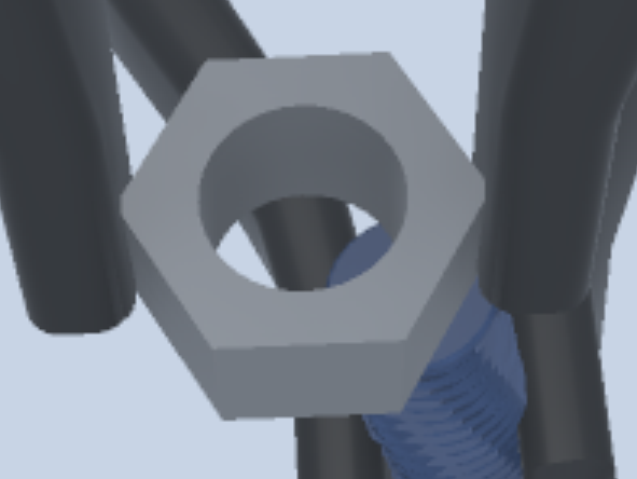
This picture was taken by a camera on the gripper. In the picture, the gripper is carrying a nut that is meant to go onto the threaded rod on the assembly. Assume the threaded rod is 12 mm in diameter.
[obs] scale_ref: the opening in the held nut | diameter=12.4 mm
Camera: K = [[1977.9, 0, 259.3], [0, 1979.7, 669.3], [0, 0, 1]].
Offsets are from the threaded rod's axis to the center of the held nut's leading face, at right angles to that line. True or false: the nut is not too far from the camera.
False

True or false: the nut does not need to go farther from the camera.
True

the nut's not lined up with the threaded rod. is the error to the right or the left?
to the left

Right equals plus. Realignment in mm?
6.1 mm

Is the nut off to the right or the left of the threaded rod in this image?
The left

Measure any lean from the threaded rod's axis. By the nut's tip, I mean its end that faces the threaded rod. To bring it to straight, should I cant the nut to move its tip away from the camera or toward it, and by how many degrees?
Tip toward the camera, 3.6°

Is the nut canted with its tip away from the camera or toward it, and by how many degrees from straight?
Tip away from the camera, 3.6°

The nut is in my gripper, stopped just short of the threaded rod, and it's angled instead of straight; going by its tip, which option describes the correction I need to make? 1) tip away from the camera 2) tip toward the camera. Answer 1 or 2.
2

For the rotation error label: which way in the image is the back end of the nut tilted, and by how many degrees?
Right, 9.7°

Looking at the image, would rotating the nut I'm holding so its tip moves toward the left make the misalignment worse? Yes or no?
Yes

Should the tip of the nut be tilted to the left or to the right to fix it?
The tip should be tilted to the right.
